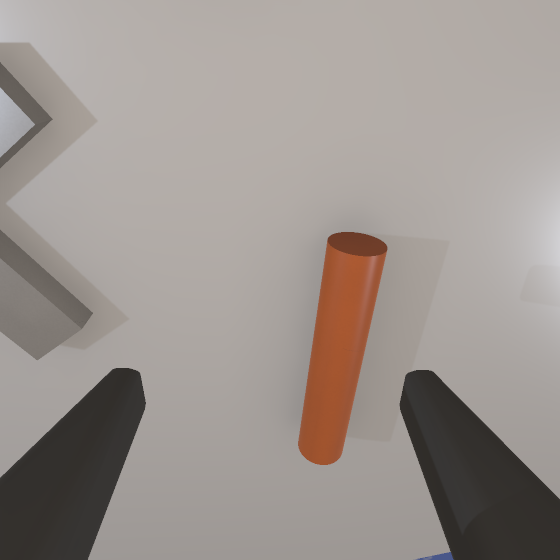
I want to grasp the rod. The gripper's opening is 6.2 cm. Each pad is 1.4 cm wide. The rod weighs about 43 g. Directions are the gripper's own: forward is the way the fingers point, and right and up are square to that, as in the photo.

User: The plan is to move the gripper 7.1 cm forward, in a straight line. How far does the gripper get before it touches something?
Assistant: About 6.2 cm
